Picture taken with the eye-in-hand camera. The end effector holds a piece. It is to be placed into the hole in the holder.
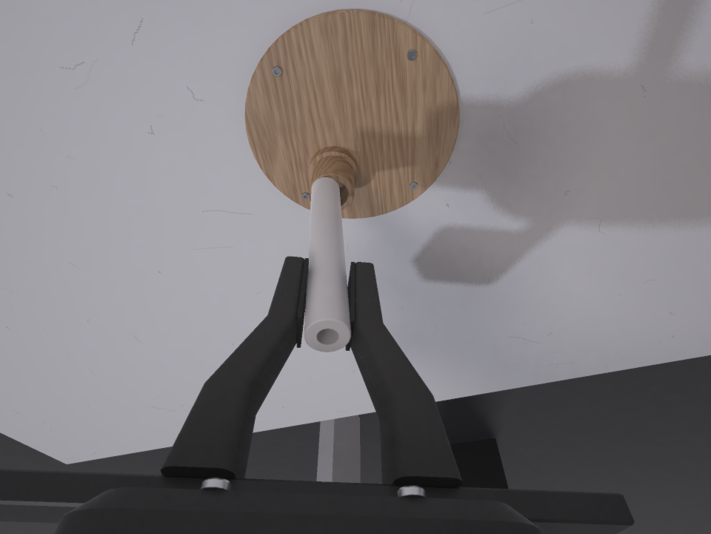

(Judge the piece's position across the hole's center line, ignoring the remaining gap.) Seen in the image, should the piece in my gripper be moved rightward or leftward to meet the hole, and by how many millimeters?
Rightward, 3.0 mm

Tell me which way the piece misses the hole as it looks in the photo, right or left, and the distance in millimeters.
Left, 3.0 millimeters

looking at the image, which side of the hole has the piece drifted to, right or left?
left

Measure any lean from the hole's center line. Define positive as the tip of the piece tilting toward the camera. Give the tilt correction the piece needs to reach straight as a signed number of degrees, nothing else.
8

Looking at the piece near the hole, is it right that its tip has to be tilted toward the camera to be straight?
Yes

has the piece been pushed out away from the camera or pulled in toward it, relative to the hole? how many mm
pulled in toward the camera, 3.2 mm

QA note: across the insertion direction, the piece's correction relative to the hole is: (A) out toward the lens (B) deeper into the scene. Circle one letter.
B

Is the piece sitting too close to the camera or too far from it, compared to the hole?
Too close

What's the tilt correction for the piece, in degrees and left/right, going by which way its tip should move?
3° right

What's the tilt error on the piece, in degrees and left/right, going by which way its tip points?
3° left

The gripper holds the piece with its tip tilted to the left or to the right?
The tip is tilted to the left.
